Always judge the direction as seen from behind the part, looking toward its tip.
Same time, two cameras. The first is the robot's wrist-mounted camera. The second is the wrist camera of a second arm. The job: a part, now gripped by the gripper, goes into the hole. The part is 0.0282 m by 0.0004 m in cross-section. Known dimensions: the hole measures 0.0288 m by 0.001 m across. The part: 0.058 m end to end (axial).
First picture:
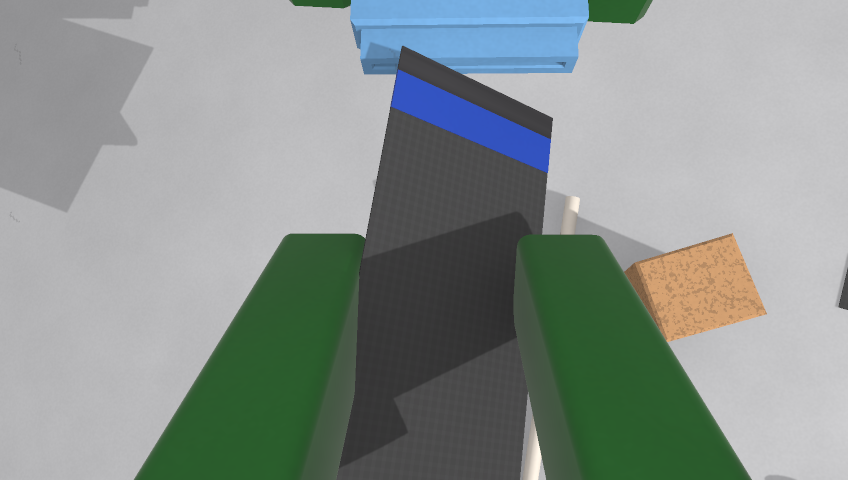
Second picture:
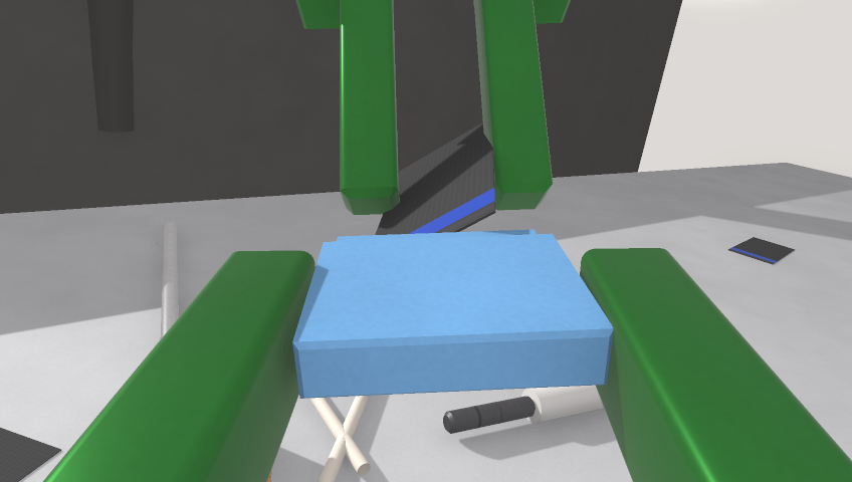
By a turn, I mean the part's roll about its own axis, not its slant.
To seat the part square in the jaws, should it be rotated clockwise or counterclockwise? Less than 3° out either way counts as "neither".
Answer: Counterclockwise
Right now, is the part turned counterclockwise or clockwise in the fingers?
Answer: Clockwise
